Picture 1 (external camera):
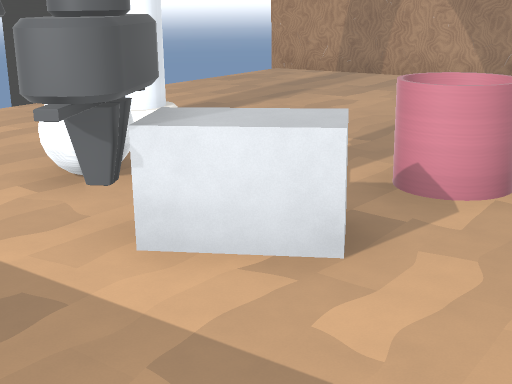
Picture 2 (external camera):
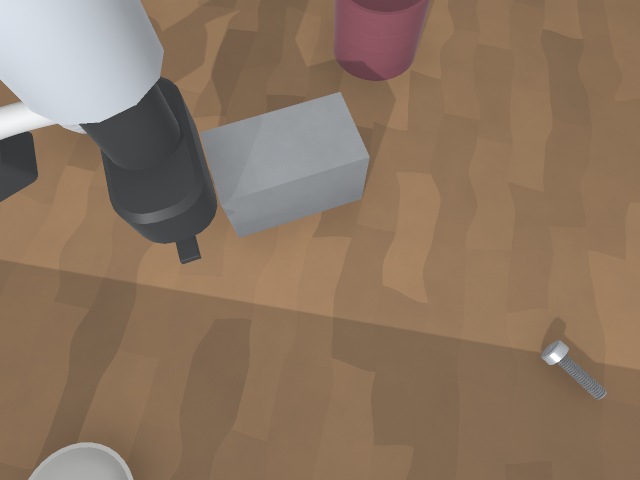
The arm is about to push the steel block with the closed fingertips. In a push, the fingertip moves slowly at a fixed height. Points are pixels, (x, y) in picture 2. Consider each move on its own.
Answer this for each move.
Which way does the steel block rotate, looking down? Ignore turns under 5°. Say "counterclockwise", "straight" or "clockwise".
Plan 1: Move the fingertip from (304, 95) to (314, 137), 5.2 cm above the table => clockwise
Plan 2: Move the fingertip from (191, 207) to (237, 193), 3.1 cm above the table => straight
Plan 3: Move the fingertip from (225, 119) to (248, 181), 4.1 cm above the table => counterclockwise
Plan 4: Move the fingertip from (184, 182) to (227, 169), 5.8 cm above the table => straight
